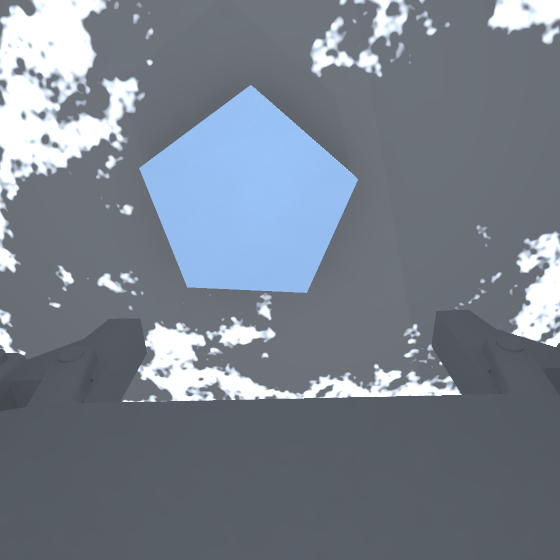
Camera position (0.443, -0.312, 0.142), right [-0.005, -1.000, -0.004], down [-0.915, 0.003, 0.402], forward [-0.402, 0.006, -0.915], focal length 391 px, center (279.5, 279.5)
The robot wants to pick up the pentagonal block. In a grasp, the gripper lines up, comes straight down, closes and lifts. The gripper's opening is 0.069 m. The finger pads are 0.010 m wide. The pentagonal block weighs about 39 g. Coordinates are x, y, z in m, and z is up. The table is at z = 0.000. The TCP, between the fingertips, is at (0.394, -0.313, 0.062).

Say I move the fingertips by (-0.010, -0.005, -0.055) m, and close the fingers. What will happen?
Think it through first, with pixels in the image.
Open fingertips: (208, 281) and (391, 276)
Their height above the table: 0.007 m
Way in: a finger hits the pentagonal block at (203, 276).
Answer: A finger hits the pentagonal block on the way in.

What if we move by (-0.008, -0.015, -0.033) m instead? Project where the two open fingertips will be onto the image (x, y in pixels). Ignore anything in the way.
(225, 303) and (438, 298)

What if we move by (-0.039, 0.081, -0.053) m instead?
(0, 348) and (169, 344)

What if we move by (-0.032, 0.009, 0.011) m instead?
(111, 469) and (391, 464)

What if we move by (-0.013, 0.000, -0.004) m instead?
(156, 371) and (419, 365)
